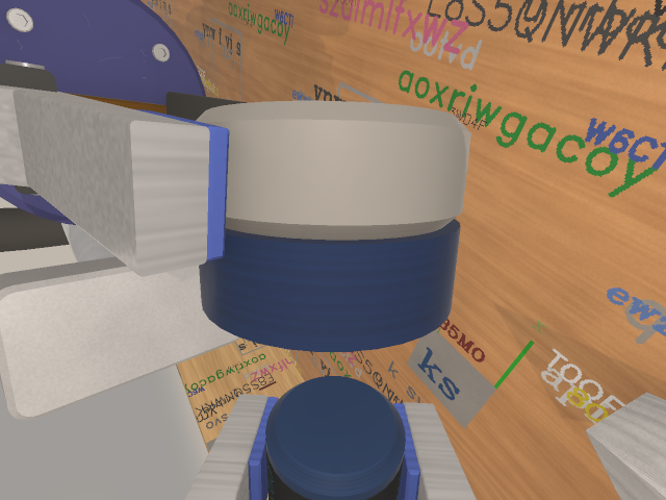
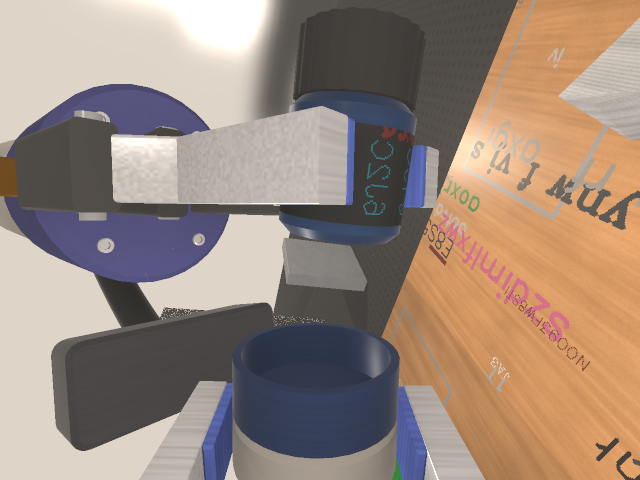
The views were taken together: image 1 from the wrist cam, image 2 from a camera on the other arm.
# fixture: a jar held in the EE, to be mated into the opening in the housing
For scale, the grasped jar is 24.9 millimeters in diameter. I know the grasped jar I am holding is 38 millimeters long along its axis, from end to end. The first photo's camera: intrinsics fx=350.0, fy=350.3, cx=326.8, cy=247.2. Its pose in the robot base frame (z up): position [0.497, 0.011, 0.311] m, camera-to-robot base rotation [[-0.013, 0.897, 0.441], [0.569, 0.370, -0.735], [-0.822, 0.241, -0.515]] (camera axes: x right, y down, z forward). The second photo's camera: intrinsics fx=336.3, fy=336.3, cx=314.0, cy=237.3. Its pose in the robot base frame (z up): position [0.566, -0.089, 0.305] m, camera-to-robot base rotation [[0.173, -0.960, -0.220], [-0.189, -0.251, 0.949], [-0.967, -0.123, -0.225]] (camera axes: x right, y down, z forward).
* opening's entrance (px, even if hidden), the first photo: [326, 289]
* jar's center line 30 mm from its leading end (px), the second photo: [355, 81]
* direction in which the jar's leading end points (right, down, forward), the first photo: [0.03, -0.93, -0.37]
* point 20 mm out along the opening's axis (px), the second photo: [317, 258]
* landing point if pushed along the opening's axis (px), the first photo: [340, 281]
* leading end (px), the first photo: [335, 417]

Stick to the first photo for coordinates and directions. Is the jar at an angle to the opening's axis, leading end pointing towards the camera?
yes

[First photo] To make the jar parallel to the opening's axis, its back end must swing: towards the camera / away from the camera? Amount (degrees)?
towards, 7.5°

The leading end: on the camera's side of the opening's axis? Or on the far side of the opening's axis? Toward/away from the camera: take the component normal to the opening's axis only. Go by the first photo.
far side

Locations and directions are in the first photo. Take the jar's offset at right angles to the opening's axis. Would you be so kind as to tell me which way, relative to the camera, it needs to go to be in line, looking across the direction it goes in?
Toward the camera
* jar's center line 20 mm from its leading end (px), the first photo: [332, 492]
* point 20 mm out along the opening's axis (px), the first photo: [324, 404]
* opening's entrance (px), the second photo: [315, 349]
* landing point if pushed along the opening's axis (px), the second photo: [334, 351]
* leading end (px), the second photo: [337, 233]

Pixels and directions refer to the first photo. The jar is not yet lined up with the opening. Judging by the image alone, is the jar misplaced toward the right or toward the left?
Toward the right

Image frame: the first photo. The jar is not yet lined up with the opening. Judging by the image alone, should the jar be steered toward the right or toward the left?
Toward the left
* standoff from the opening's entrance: 25 mm

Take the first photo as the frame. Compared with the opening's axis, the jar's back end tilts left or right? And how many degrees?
left, 0.6°
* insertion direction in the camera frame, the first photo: [0.02, -0.97, -0.24]

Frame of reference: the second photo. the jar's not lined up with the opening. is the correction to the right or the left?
to the left

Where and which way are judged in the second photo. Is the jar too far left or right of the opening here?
right

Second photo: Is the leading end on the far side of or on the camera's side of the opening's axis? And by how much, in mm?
camera's side, 1 mm

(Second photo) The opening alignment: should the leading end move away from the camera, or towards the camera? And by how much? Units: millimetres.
away, 1 mm
